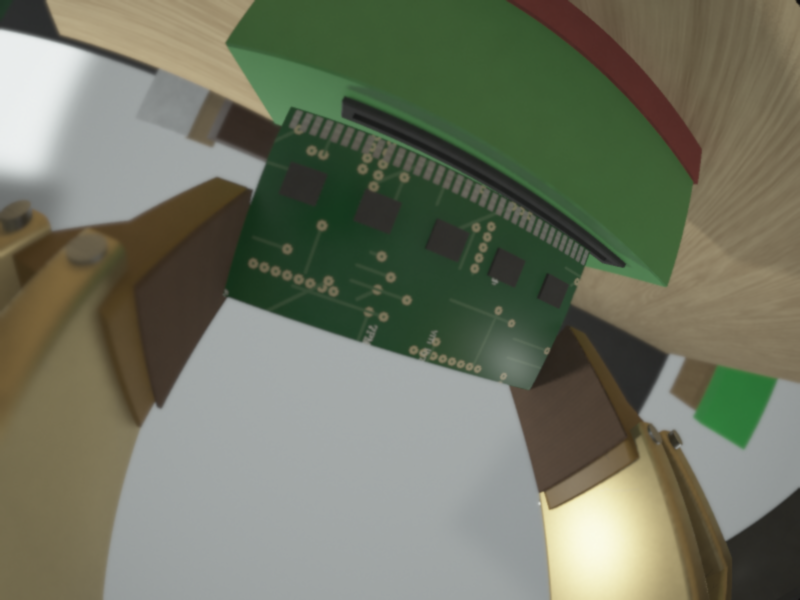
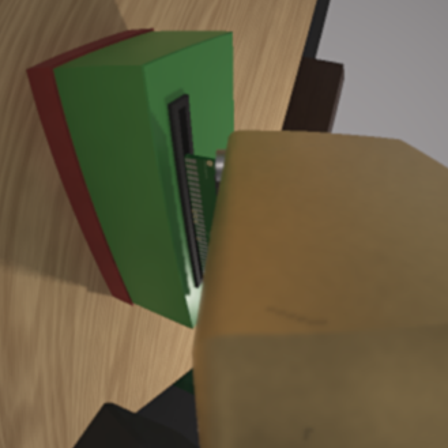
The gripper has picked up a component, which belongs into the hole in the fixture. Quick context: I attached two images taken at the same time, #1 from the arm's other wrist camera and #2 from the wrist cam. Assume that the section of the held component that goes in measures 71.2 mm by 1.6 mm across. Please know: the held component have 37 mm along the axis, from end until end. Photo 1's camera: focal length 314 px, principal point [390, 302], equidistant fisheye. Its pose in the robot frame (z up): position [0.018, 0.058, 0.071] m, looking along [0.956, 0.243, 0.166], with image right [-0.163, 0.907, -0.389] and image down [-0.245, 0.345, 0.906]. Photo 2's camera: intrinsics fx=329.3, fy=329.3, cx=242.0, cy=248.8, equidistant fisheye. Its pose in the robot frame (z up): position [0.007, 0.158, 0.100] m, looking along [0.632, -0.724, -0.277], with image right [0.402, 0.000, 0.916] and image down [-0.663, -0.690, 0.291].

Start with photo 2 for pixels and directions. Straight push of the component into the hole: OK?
No. Shift the component 10.8 mm toward the top of the picture and 6.0 mm toward the viewer. Then guide it straight in.
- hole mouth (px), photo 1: [510, 193]
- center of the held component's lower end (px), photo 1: [467, 178]
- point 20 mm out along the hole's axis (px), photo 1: [475, 277]
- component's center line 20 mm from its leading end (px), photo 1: [429, 273]
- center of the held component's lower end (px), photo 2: [198, 243]
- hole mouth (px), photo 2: [193, 209]
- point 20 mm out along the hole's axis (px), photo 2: [248, 225]
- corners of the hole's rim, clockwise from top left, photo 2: [178, 110], [185, 105], [204, 274], [200, 280]
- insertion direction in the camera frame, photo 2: [-0.92, -0.29, 0.28]
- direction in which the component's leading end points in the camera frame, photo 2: [-0.92, -0.27, 0.30]
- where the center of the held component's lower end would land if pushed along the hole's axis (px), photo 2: [191, 241]
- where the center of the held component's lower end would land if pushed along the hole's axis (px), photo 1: [472, 164]
